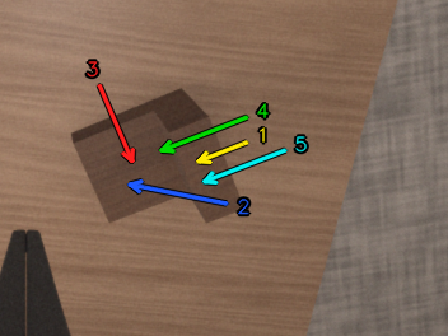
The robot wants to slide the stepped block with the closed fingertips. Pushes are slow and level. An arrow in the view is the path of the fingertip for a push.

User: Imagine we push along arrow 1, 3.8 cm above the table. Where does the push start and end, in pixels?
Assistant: From (246, 142) to (198, 161)

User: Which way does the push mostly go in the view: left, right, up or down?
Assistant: left

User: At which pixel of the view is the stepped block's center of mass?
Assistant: (164, 156)

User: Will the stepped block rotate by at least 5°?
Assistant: No.
